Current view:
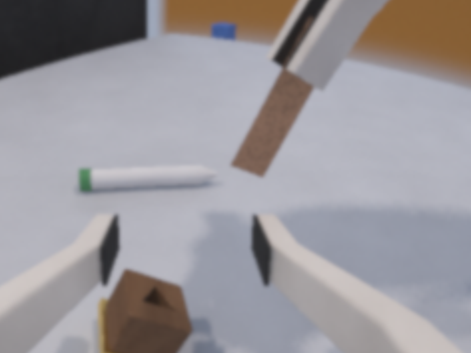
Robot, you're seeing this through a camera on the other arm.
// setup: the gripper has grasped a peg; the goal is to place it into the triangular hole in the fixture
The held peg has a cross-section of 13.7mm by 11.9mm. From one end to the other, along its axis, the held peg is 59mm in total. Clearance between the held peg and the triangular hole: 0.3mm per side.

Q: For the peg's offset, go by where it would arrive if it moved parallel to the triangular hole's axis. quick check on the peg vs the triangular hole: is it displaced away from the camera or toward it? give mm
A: away from the camera, 11.0 mm
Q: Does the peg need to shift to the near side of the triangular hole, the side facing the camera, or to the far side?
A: near
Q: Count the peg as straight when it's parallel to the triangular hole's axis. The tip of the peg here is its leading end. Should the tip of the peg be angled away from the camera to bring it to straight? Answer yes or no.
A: no
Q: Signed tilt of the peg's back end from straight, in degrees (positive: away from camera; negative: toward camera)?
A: -6°
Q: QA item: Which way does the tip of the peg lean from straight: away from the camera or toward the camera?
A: The tip leans 6° away from the camera.
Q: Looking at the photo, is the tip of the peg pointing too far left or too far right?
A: It's pointing too far right.
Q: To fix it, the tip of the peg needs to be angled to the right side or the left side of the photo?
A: It needs to be angled to the left side.
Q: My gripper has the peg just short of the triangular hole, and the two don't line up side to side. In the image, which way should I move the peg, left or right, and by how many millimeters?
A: Left, 1.9 mm
